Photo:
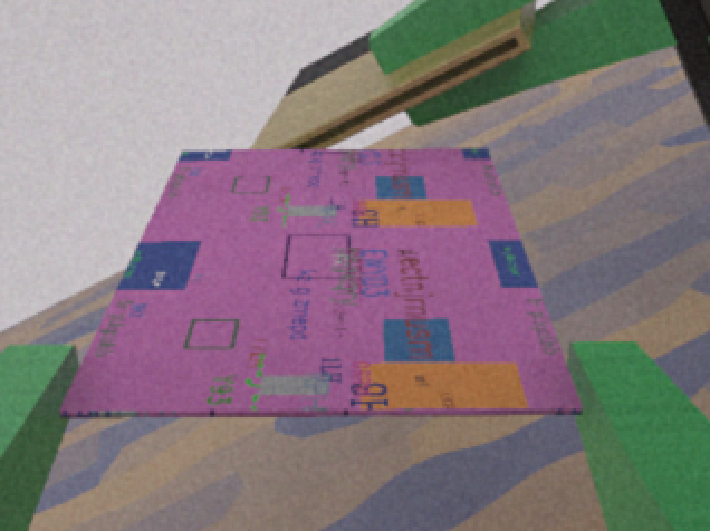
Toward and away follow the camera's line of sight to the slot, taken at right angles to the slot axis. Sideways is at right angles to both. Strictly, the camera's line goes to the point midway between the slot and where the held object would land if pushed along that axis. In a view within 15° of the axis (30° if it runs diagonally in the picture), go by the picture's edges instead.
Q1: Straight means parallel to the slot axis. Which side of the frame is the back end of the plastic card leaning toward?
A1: Right
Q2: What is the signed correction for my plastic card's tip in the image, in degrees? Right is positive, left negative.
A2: 7.0°
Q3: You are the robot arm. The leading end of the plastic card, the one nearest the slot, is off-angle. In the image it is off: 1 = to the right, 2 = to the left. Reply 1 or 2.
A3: 2
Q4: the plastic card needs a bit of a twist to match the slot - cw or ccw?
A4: ccw
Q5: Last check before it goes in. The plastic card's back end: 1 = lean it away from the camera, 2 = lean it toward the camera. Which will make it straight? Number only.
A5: 1
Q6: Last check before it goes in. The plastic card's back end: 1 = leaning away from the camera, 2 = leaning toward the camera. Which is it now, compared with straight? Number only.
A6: 2
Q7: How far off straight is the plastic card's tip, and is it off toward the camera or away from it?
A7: 9.4°, away from the camera
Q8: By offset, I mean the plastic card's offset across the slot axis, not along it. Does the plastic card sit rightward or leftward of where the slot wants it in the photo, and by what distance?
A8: Leftward, 3.6 mm
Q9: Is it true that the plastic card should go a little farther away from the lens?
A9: No
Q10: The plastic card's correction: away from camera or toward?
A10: Toward the camera.
